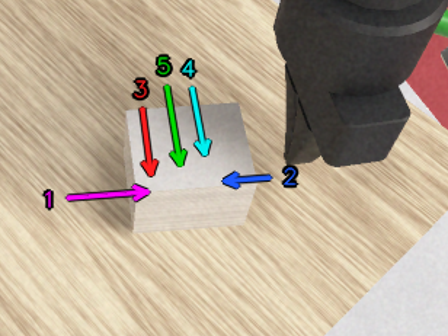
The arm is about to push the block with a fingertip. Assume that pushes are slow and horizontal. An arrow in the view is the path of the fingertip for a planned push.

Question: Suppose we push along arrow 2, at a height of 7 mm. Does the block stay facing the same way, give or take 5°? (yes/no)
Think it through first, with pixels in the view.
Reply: The push goes from (269, 177) to (225, 181).
In the view, it goes mostly left.
The center of mass is at (185, 168). Projected to the push's height, it's at (182, 184).
The push's line passes through the center of mass.
Pushing left, through the center of mass, slides it with almost no turn.
Answer: yes
